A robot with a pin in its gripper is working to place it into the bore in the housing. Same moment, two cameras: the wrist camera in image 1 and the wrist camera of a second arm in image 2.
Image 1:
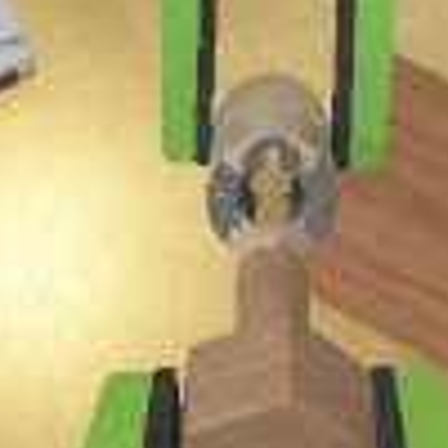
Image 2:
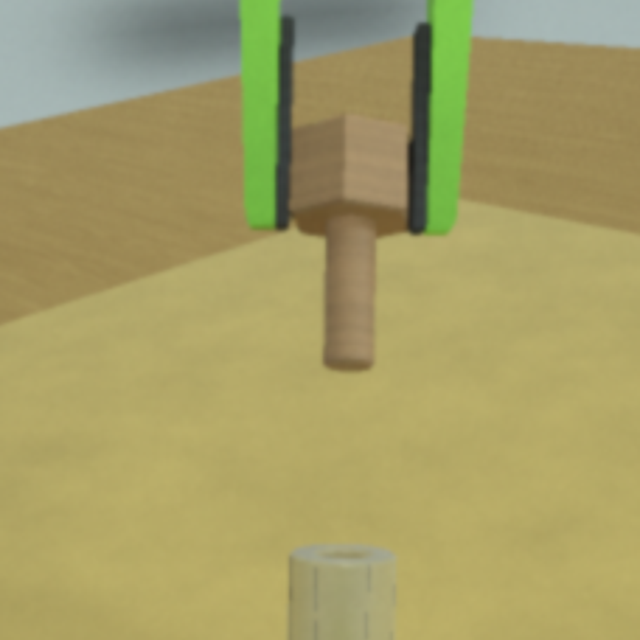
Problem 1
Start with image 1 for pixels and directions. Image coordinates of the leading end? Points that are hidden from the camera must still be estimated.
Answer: (271, 274)
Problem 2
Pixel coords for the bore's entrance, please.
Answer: (271, 200)
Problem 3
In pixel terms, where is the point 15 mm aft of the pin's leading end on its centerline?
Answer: (272, 357)
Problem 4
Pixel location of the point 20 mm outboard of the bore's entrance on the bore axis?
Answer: (272, 252)
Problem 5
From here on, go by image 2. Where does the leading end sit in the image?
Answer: (348, 367)
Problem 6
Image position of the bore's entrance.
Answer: (343, 553)
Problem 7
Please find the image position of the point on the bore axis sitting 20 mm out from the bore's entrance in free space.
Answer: (347, 416)
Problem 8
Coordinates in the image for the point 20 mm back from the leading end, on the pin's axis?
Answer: (350, 234)
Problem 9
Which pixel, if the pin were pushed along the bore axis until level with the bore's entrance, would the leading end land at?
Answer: (343, 553)
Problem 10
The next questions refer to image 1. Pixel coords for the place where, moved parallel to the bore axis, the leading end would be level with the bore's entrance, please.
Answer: (271, 200)
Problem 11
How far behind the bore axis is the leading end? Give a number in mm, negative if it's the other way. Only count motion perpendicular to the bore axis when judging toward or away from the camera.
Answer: 0.0
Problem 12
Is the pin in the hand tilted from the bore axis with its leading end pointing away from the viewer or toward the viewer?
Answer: Toward
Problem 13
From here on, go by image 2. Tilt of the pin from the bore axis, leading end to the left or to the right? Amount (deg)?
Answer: 1° right
